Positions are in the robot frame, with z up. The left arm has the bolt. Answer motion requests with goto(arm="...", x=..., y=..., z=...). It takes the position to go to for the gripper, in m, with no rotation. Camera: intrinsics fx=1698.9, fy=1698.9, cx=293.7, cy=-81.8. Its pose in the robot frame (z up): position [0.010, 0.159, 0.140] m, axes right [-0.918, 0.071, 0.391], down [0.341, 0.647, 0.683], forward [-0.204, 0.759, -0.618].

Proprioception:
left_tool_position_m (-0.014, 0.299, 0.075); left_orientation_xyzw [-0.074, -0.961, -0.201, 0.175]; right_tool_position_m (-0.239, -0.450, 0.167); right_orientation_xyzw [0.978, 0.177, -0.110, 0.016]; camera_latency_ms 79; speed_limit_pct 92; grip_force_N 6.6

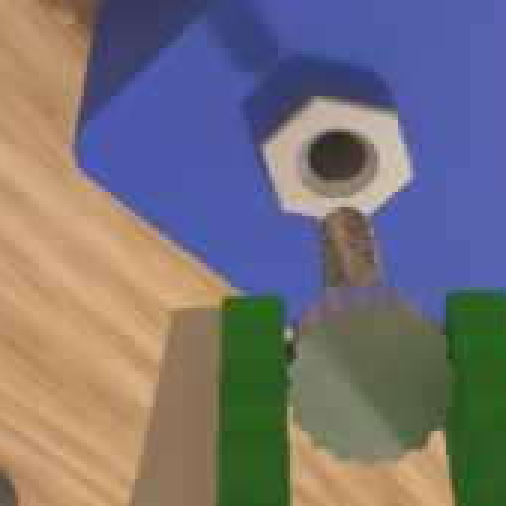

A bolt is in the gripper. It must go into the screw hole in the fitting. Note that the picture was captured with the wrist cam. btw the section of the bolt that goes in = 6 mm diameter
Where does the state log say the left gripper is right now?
(-0.014, 0.299, 0.075)
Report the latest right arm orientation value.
[0.978, 0.177, -0.110, 0.016]
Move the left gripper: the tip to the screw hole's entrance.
goto(arm="left", x=-0.018, y=0.304, z=0.064)
